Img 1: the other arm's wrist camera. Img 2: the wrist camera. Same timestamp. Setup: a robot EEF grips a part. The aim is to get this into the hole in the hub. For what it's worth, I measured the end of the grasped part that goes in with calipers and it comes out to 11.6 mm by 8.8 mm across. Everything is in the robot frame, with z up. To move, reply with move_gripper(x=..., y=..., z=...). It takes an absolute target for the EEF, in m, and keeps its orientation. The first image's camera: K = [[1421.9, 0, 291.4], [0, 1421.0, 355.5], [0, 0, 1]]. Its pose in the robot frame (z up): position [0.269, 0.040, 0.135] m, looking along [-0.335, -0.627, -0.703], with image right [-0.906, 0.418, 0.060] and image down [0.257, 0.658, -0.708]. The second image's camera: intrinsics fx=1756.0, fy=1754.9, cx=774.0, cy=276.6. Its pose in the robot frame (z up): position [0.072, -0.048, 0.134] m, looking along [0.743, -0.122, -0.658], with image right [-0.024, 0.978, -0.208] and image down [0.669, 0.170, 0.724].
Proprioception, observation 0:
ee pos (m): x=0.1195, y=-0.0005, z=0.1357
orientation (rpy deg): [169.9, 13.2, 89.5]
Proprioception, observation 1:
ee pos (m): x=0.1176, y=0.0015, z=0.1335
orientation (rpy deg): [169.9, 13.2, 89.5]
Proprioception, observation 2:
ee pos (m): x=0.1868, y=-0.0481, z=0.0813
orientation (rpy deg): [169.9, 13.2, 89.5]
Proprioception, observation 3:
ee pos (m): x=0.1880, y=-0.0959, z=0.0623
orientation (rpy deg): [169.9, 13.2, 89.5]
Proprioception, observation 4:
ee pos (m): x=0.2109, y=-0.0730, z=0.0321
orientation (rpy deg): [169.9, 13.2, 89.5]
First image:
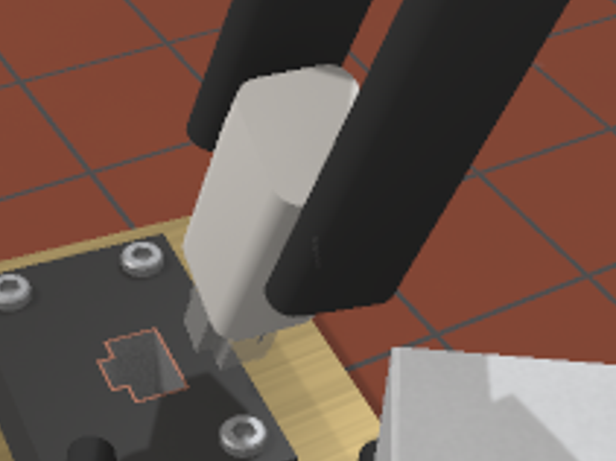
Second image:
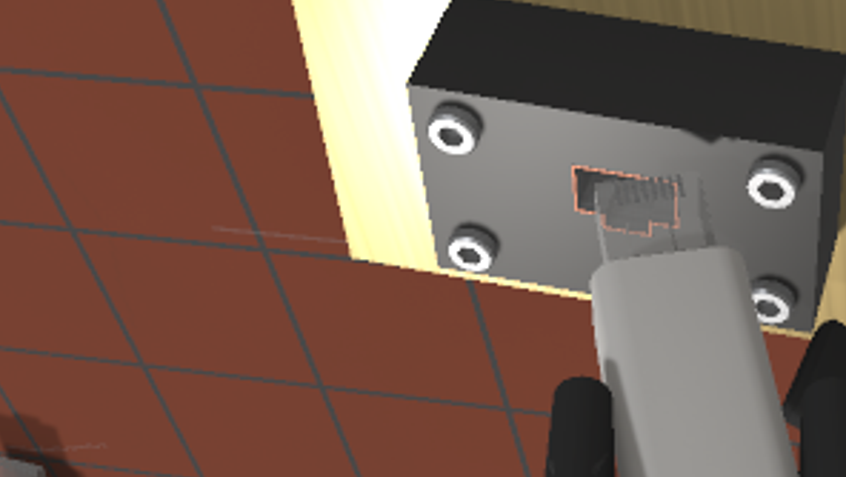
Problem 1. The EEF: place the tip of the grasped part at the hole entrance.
move_gripper(x=0.2207, y=-0.0782, z=0.0235)

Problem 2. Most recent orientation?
[169.9, 13.2, 89.5]

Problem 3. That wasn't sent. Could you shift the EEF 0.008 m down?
move_gripper(x=0.2109, y=-0.0730, z=0.0241)
